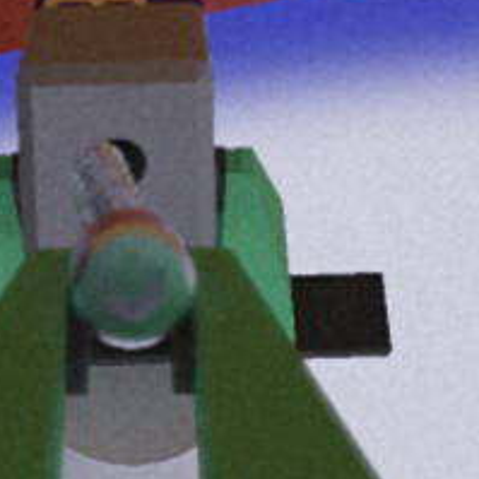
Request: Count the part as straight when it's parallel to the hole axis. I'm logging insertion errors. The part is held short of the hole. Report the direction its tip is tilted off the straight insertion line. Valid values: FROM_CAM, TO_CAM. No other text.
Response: FROM_CAM
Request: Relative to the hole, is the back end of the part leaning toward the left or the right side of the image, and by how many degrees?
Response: Toward the right side, 5 degrees
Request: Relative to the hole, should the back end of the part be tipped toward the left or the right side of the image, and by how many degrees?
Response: Toward the left side, 5 degrees
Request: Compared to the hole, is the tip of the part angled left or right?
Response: Left.
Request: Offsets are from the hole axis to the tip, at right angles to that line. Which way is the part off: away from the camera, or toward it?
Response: toward
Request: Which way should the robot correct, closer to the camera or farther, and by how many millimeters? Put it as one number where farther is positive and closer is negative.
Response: +5.6 mm
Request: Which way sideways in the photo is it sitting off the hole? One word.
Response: left
